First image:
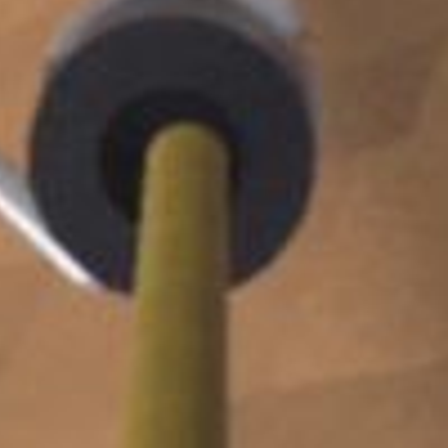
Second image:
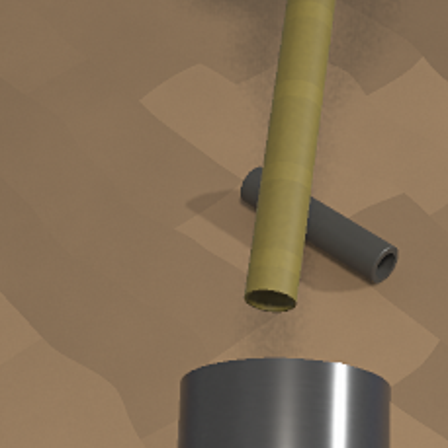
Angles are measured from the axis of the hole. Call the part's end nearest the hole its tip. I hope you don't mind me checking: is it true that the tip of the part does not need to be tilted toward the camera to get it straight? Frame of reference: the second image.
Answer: Yes
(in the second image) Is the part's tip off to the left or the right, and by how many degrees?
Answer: The left, 5°
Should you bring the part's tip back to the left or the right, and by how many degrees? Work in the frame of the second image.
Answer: The right, 5°
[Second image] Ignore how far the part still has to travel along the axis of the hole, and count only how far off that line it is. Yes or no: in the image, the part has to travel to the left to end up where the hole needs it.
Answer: No
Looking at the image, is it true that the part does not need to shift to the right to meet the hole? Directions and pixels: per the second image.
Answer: No
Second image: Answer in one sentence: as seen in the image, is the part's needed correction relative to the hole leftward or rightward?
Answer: Its needed correction is rightward.
